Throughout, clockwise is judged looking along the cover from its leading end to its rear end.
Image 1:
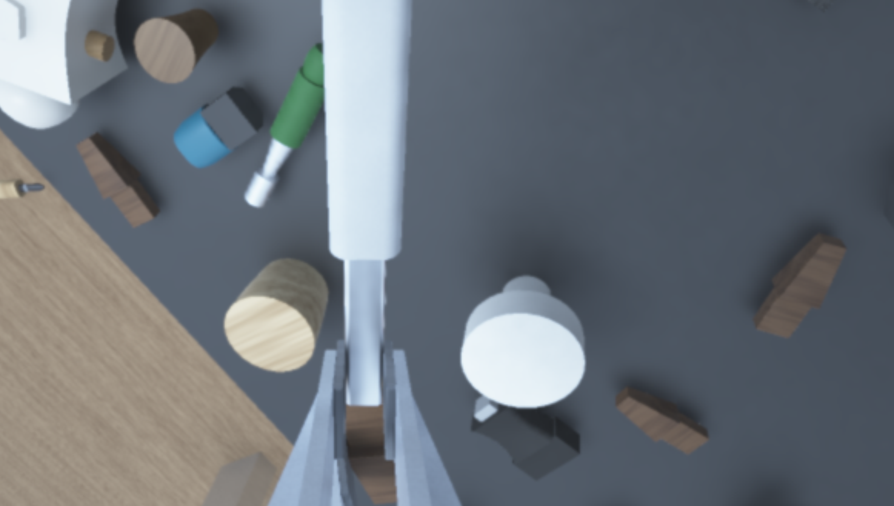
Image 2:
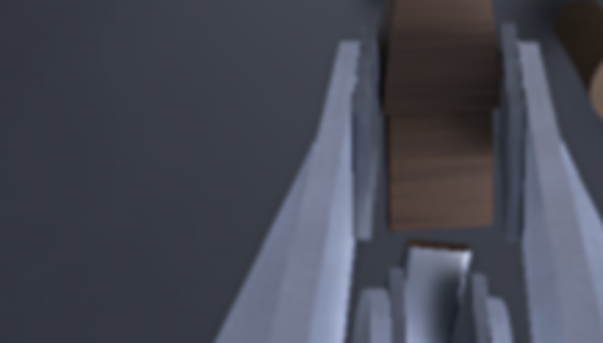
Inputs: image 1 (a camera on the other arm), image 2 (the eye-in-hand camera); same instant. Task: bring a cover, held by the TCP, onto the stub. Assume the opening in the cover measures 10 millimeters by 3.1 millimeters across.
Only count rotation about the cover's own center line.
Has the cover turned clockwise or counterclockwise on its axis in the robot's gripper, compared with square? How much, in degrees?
clockwise, 7 degrees
